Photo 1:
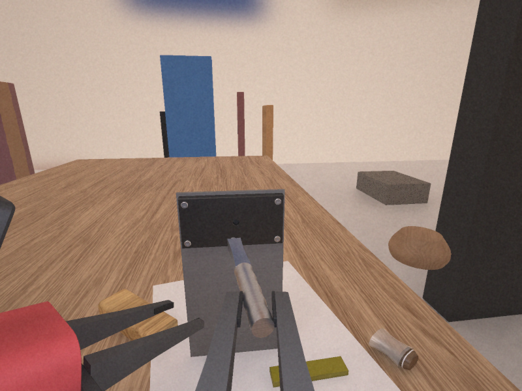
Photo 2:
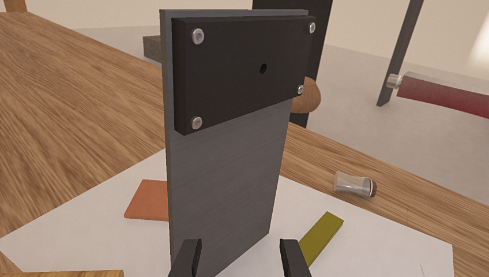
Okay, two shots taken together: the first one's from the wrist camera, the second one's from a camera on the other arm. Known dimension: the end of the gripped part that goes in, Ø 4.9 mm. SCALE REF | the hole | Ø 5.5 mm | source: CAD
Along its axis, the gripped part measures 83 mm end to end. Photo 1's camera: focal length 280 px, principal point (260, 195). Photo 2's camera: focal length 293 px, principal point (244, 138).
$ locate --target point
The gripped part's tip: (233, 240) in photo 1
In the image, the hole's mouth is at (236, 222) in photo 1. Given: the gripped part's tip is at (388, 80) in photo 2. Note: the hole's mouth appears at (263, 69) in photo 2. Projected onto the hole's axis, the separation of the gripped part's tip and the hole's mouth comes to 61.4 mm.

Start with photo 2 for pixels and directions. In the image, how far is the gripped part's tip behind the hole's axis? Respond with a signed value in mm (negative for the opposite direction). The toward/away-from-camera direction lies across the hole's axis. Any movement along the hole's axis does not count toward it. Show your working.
Photo 2: tip at (388, 80), hole at (263, 69)
Photo 1: tip at (233, 240), hole at (236, 222)
Let g be the gap along the axis, d the offset away from photo 2's camera, and s the offset downward in photo 2
s ≈ -10.4 mm
In photo 2 it looks 44.7 mm out along the axis: 0.8 g + 0.6 d + 0.03 s = 44.7
In photo 1 it looks -3.1 mm across the axis (right is positive): 0.94 d - 0.33 s = -3.1
Solving: g = 61.5 mm, d = -6.9 mm
Answer: -6.9
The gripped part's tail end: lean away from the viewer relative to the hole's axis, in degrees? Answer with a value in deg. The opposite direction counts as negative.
7
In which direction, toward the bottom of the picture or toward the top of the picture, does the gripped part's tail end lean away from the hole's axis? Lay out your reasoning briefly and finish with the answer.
Tip at (388, 80)
20 mm back along its center line: (450, 95)
If it were straight, that would be at (449, 96)
The difference has a component of 2.2 px toward the top of the picture
At about 3.24 px/mm, that's 2.2 / 3.24 = 0.7 mm
Its tail end leans asin(0.7 / 20) = 2° that way, so its tip points toward the bottom of the picture
Answer: up
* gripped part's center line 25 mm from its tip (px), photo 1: (239, 258)
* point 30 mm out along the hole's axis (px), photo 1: (237, 236)
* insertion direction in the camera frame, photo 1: [-0.12, -0.28, 0.95]
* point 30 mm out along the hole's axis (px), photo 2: (313, 85)
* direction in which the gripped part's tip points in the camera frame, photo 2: [-0.80, -0.35, 0.49]
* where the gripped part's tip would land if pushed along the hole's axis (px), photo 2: (261, 45)
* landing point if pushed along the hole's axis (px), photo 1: (231, 210)
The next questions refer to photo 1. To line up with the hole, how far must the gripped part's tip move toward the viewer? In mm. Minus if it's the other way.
-12.0
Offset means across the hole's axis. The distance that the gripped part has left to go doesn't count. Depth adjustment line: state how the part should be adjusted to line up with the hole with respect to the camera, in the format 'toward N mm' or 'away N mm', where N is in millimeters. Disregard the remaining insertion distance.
away 12.0 mm
